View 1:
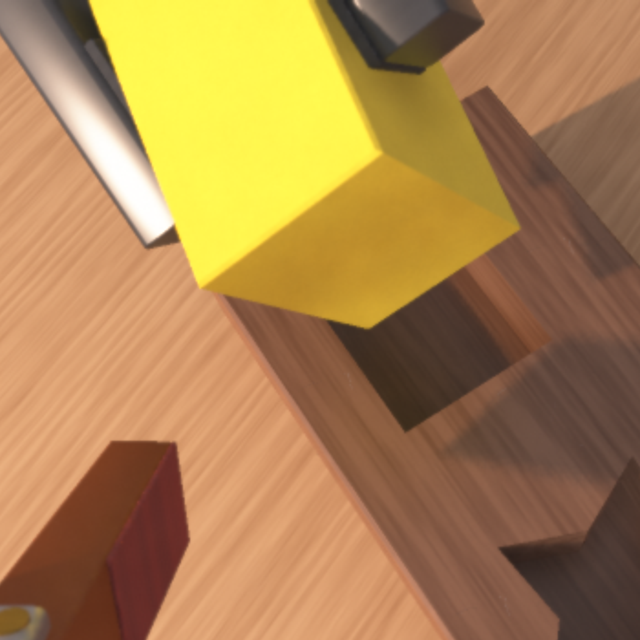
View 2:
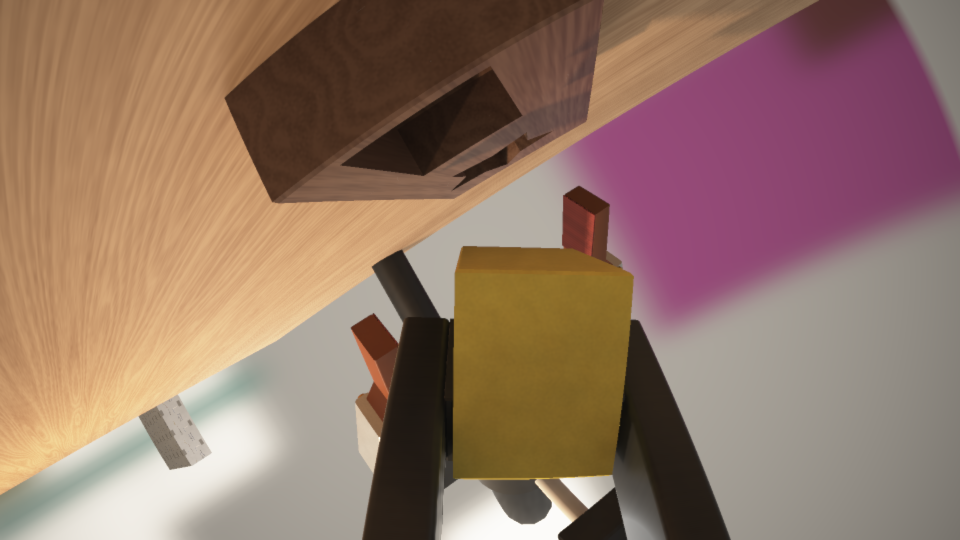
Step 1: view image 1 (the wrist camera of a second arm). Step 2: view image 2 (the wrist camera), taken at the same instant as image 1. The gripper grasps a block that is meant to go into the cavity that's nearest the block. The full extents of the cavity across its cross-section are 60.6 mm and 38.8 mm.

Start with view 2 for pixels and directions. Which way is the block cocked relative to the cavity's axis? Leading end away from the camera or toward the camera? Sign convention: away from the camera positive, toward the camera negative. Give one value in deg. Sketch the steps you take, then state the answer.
If it were straight, the block would be seen about 93° from end-on
It's seen about 96° from end-on
Its rear end leans 96 - 93 = 3° away from the camera, so its leading end points toward the camera
=> -3
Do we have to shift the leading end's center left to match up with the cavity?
Yes
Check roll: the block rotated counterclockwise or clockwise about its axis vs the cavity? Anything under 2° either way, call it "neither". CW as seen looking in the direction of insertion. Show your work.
Across its leading end, its midline runs from (461, 254) to (595, 257)
Matched to the cavity, that would run from (463, 253) to (597, 259)
So it's rolled about 13° clockwise
=> Clockwise
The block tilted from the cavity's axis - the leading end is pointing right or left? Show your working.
Leading end at (529, 256)
30 mm back along its center line: (524, 370)
If it were straight, that would be at (585, 357)
The difference has a component of 59.5 px left
At about 3.83 px/mm, that's 59.5 / 3.83 = 15.5 mm
Its rear end leans asin(15.5 / 30) = 31° that way, so its leading end points right
=> Right
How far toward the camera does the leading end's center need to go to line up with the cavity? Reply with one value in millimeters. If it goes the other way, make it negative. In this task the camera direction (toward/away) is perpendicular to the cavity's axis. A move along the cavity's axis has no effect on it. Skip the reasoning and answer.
-6.2
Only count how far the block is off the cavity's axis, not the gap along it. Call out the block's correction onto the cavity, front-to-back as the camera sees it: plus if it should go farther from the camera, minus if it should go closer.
+6.2 mm
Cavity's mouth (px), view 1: (404, 283)
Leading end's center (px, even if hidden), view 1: (385, 153)
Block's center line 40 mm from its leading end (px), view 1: (244, 75)
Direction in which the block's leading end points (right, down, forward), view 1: [0.43, 0.03, 0.90]
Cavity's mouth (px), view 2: (448, 134)
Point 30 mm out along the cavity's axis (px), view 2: (504, 230)
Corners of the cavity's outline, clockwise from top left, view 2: (339, 165), (490, 65), (522, 115), (423, 176)
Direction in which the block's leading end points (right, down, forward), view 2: [0.02, -0.99, -0.13]
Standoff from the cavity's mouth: 38.9 mm
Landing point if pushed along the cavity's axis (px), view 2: (453, 124)
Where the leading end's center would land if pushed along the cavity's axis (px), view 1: (402, 258)
